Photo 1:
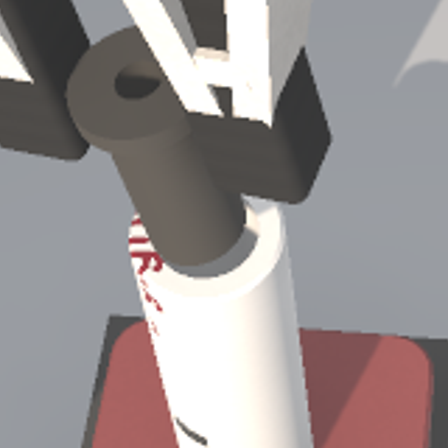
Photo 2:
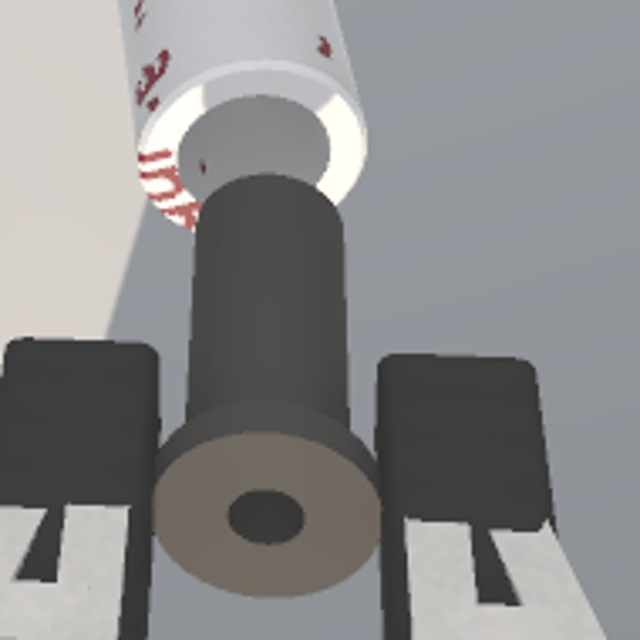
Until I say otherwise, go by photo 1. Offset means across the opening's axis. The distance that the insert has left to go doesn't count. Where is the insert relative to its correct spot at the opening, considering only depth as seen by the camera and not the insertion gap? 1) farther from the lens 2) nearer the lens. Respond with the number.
2
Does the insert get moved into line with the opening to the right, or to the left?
right
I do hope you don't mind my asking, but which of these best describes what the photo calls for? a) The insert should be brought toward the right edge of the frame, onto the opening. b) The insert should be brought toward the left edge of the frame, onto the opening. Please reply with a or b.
a
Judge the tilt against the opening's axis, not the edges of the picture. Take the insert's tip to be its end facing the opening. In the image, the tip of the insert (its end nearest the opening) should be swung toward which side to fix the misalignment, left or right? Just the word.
left
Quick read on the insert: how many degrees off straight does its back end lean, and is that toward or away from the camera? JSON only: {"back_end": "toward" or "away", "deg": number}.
{"back_end": "away", "deg": 5}
